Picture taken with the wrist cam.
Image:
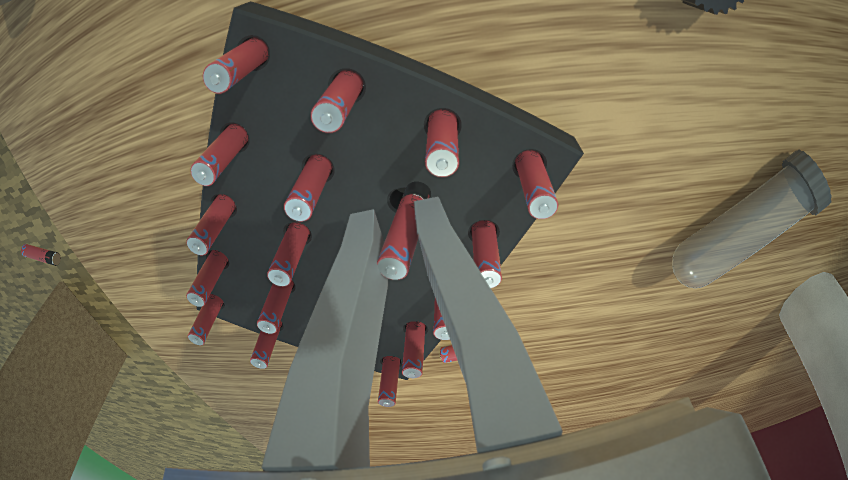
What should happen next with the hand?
Tilt the held battery's back end 8° right, pivoting on its leading end. Shift the held battery 5.4 mm left and 7.9 mm away from the camera. Then guide it straight in.
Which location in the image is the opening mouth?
(403, 201)
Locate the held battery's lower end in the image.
(418, 192)
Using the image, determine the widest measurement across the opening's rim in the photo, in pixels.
29 px
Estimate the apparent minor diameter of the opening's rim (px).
23 px
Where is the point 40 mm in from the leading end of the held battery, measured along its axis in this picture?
(394, 260)
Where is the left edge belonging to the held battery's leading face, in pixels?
(406, 189)
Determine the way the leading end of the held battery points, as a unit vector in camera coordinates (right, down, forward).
[0.19, -0.63, 0.75]
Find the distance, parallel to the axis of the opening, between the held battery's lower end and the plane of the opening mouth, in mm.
3.7 mm
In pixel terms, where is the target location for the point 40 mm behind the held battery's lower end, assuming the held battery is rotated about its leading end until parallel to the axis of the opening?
(411, 260)
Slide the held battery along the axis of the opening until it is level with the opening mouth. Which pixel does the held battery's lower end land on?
(418, 187)
